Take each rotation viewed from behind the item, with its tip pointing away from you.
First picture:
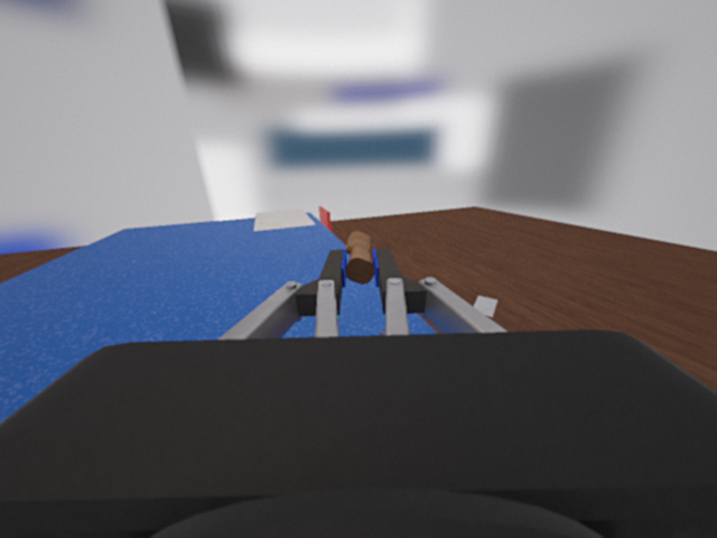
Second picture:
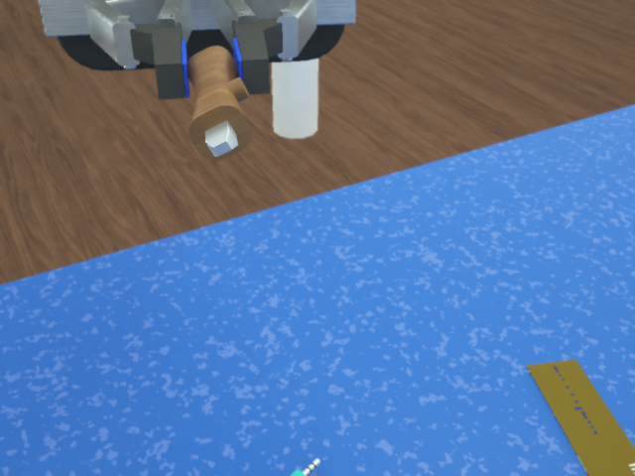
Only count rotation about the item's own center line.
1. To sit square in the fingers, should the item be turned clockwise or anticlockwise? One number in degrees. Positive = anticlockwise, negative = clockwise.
25

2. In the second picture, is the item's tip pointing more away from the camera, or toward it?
toward
